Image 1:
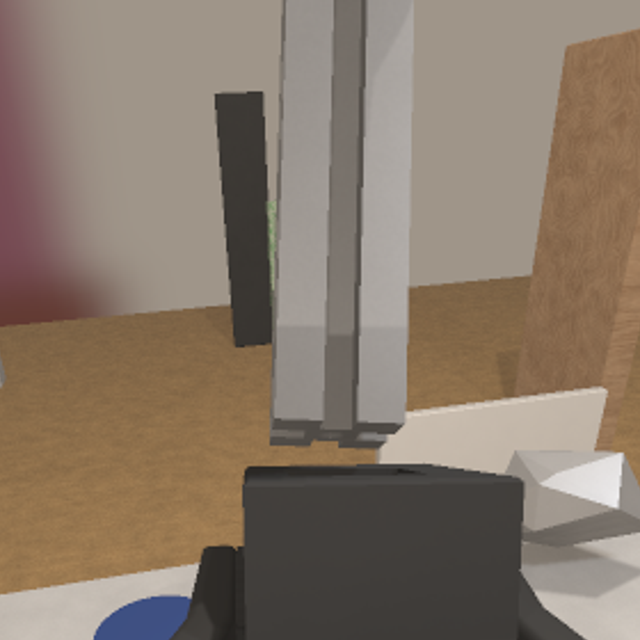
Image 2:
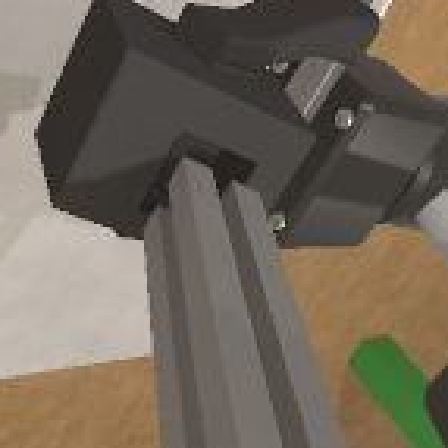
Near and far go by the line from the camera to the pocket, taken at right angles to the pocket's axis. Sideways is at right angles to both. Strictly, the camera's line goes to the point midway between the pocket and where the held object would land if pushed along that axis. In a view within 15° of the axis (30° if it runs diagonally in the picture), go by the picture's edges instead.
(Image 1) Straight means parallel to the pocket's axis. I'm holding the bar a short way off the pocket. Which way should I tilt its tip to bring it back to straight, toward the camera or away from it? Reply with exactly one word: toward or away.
away

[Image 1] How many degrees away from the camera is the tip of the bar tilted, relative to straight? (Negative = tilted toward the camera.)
-12°

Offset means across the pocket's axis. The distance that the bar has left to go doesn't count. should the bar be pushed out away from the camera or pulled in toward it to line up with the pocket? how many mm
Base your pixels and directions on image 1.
pushed out away from the camera, 1 mm

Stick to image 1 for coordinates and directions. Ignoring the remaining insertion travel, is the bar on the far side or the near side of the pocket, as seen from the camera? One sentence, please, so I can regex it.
It is on the near side.

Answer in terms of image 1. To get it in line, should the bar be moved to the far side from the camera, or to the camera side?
To the far side from the camera, 1 mm.

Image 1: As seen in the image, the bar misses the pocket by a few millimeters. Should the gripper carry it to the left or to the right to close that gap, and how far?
To the right, 3 mm

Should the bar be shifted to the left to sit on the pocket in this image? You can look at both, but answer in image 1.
No
